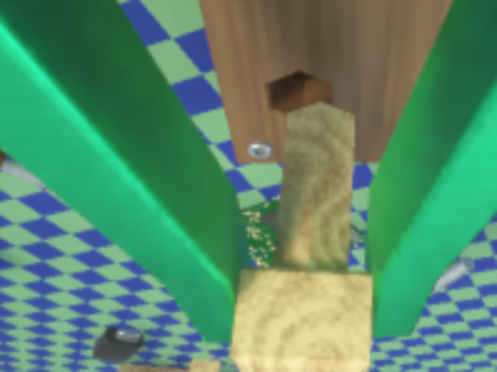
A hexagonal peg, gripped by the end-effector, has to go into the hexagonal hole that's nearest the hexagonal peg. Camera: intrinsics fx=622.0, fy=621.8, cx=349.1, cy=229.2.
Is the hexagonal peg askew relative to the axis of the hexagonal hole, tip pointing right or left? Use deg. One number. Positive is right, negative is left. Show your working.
Tip at (322, 123)
30 mm back along its center line: (310, 289)
If it were straight, that would be at (319, 283)
The difference has a component of 9.5 px left
At about 6.77 px/mm, that's 9.5 / 6.77 = 1.4 mm
Its back end leans asin(1.4 / 30) = 3° that way, so its tip points right
Answer: +3
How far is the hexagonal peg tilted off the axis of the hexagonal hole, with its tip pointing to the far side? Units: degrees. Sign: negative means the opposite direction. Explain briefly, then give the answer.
If it were straight, the hexagonal peg would be seen about 50° from end-on
It's seen about 55° from end-on
Its back end leans 55 - 50 = 5° to the far side, so its tip points to the near side
Answer: -5
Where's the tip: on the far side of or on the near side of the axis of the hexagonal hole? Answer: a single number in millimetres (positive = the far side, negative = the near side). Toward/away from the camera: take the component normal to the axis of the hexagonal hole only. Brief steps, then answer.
Tip at (322, 123), hexagonal hole at (301, 98)
Gap along the axis ≈ 9.2 mm
Pushed straight in, it lands at (323, 83)
Its miss has a component of 16.4 px to the near side
Scale that way ≈ 3.85 px/mm
Offset = 16.4 / 3.85 = 4.3 mm
Answer: -4.3
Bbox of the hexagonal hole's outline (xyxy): [268, 74, 332, 120]
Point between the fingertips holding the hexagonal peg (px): (308, 293)
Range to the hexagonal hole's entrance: 11.7 cm
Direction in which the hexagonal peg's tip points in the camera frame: [0.04, -0.90, 0.43]
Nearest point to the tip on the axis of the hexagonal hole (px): (299, 138)
